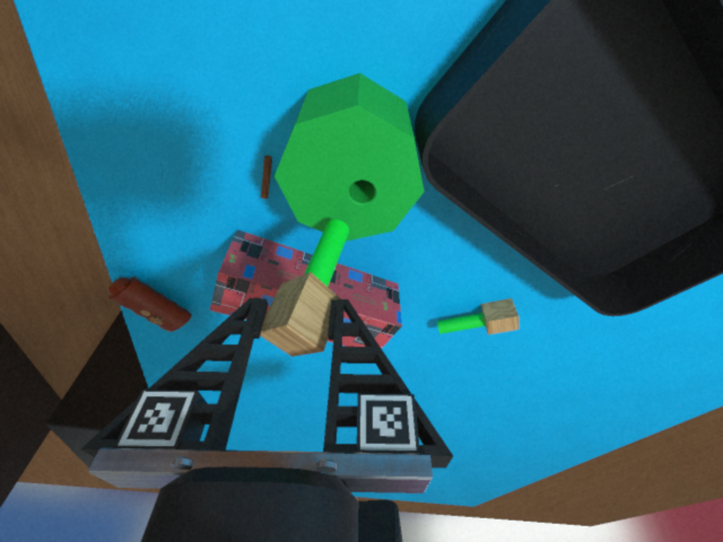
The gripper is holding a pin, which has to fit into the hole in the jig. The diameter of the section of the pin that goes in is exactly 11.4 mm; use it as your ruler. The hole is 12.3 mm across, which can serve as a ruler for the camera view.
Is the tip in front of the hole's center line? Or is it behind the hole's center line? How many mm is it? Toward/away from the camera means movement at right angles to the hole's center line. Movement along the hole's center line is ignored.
Behind, 16.2 mm
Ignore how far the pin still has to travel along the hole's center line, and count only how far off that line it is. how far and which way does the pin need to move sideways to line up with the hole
10.3 mm right
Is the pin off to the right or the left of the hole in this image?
The left
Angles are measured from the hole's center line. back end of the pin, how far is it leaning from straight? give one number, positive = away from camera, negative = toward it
+7°
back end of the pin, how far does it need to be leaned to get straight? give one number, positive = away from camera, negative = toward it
-7°
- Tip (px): (337, 228)
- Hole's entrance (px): (362, 192)
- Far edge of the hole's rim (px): (361, 203)
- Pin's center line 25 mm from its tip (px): (321, 266)
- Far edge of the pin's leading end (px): (337, 236)
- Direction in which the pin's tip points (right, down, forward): [0.24, -0.76, 0.61]
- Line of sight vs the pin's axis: 47°
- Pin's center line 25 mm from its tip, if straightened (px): (334, 263)
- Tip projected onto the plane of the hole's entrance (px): (338, 219)
